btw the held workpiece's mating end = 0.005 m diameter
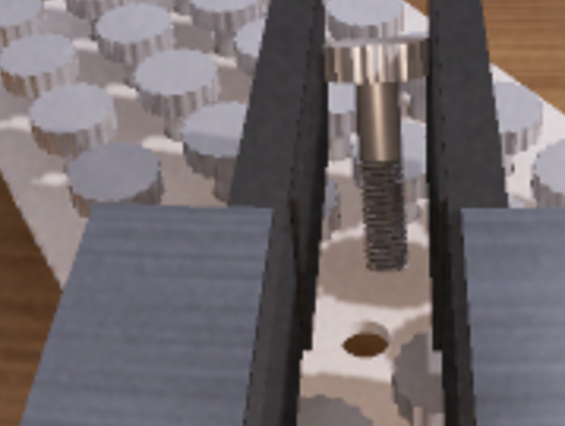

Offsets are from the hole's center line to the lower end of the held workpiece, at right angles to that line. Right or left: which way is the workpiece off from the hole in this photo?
It's off to the right.

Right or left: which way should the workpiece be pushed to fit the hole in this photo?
It should be pushed to the left.

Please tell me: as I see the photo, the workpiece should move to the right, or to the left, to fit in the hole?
To the left

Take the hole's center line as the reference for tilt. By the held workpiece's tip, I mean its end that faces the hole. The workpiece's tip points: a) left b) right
b

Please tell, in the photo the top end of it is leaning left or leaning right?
left

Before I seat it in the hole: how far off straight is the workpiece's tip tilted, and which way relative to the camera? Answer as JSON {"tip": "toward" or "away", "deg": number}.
{"tip": "toward", "deg": 27.8}

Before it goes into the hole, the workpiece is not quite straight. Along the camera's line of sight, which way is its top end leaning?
Away from the camera

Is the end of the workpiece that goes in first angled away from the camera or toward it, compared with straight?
toward

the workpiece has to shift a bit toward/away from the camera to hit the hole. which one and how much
toward, 4 mm

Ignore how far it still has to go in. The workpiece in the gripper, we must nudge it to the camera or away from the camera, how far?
To the camera, 4 mm.
